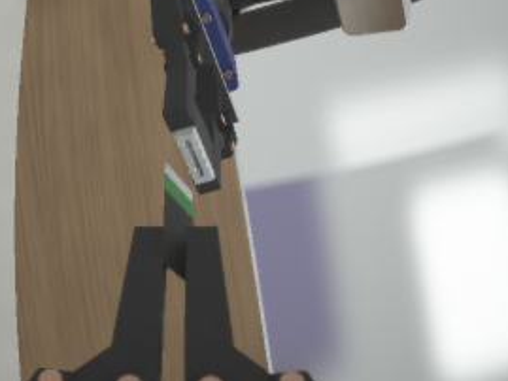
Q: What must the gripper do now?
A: Tilt the gripped ribbon cable's back end 4.0 degrees left and 11.0 degrees towards the camera, pivoting on its leading end. Turn it 9.8 degrees clockwise, as seen from its back end. Move the gripped ribbon cable 4.4 mm right and 10.3 mm away from the camera. Then guide it straight in.
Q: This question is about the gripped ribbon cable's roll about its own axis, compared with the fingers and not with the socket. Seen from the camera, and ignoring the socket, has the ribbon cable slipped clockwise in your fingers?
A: No
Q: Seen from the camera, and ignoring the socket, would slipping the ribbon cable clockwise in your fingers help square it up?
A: Yes
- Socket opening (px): (194, 159)
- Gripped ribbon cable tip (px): (179, 178)
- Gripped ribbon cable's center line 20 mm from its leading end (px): (179, 233)
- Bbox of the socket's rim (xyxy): [184, 140, 204, 177]
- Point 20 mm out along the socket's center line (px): (192, 193)
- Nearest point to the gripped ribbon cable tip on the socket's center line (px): (191, 207)
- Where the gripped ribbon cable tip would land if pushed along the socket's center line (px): (184, 133)
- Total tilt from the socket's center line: 11.7 degrees
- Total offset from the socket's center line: 11.2 mm
